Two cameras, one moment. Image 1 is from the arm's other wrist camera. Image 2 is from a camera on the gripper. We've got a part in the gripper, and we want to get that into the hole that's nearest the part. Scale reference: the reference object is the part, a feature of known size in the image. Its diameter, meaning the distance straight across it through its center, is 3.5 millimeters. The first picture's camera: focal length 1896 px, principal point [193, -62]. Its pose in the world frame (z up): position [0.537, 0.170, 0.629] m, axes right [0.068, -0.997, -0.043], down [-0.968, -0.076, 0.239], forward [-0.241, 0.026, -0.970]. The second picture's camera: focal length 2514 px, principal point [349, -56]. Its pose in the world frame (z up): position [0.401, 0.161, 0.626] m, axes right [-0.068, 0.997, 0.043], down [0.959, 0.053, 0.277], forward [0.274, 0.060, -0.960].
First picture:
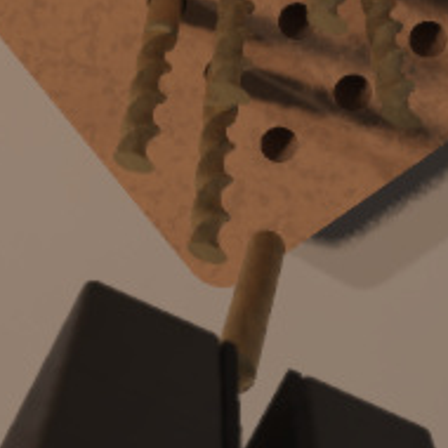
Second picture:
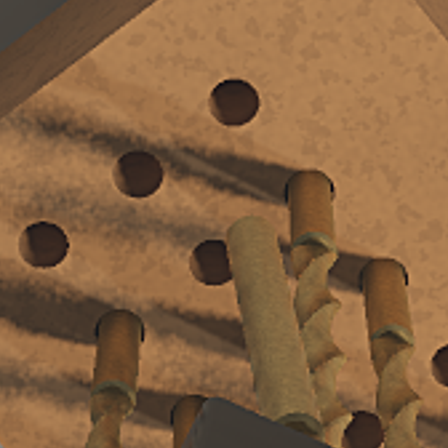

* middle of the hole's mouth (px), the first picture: [279, 144]
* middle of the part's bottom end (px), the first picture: [266, 246]
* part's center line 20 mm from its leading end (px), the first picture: [244, 333]
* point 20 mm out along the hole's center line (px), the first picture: [279, 216]
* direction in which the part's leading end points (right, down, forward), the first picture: [0.13, -0.20, 0.97]
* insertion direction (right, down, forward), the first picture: [0.04, -0.24, 0.97]
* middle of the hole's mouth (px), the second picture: [234, 102]
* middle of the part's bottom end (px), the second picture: [250, 236]
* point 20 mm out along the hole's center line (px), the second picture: [233, 197]
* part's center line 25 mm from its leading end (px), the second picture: [289, 414]
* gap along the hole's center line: 27 mm
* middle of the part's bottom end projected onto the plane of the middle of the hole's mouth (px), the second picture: [248, 102]
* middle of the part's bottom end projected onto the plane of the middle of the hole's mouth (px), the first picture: [268, 144]
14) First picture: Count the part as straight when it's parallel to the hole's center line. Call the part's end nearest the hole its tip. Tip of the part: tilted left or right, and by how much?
Right by 5°
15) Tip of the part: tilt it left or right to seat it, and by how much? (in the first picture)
Left by 5°
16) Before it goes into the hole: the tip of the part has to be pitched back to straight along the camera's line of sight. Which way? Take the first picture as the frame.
Toward the lens
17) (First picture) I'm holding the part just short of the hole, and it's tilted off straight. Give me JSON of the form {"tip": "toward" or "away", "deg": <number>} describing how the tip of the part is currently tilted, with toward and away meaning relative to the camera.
{"tip": "away", "deg": 2}
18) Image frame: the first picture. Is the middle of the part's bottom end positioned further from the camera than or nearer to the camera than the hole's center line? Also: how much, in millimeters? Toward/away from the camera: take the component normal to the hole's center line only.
0 mm
